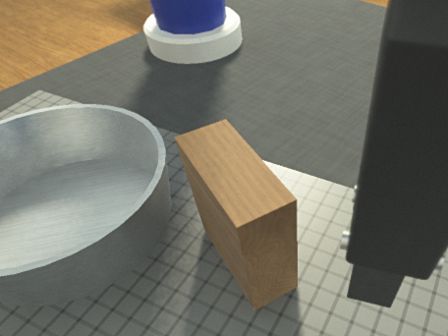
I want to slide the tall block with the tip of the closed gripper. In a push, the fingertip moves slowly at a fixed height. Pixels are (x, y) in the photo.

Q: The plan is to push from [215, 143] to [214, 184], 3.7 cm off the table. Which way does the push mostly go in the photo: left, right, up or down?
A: down

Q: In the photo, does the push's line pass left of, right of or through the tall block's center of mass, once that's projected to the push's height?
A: Left of it

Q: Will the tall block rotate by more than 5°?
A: Yes
